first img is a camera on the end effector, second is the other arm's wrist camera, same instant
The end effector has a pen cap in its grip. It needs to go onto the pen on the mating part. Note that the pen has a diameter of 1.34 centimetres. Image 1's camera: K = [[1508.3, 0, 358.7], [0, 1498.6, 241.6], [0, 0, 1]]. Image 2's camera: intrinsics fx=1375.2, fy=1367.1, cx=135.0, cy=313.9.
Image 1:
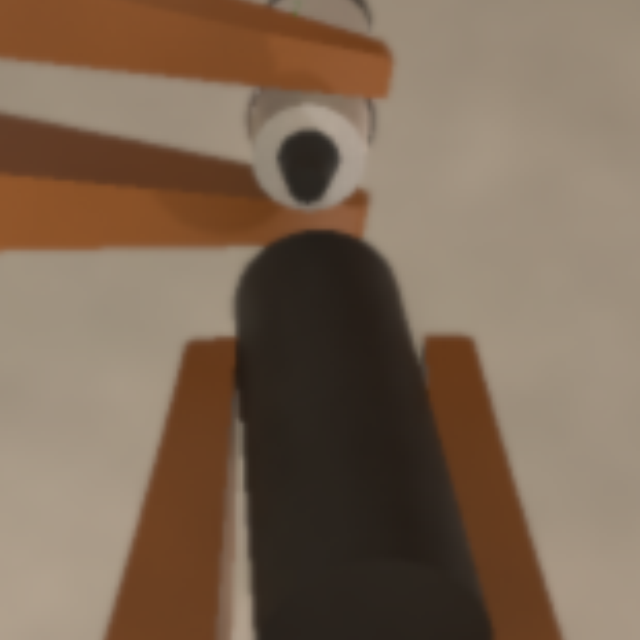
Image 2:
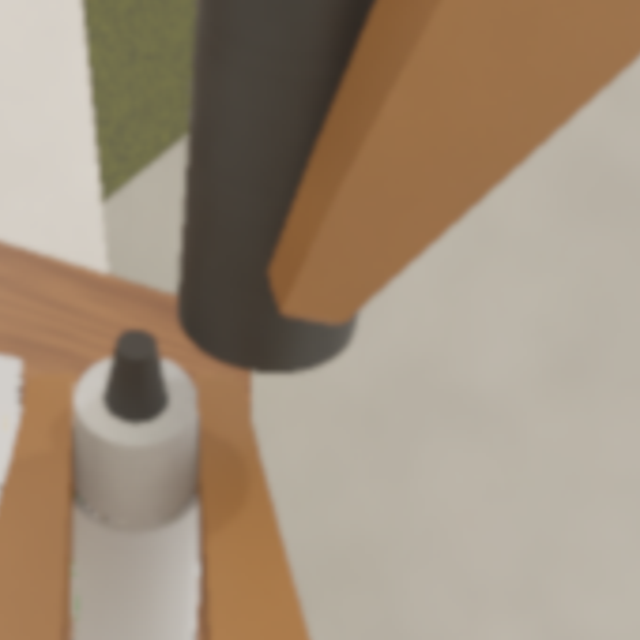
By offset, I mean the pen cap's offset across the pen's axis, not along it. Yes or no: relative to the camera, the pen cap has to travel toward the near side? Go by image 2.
Yes
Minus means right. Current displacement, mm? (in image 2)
-12.3 mm
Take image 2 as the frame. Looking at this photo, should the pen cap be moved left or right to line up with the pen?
It should be moved left.
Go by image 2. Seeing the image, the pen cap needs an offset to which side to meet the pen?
The left
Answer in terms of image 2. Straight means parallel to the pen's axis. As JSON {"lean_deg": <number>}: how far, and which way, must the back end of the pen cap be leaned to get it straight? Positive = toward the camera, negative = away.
{"lean_deg": 6}
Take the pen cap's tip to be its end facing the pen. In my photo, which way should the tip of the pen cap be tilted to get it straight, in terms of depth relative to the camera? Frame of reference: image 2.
Away from the camera
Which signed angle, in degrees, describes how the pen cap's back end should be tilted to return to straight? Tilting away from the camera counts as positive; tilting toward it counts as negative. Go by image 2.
-6°
